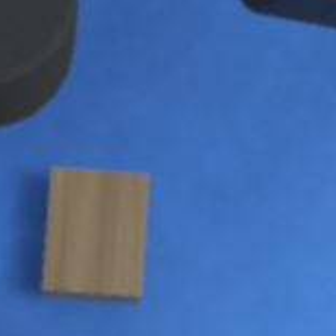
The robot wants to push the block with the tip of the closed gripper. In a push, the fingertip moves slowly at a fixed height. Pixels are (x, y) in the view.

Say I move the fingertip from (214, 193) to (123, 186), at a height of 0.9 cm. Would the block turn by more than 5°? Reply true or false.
true
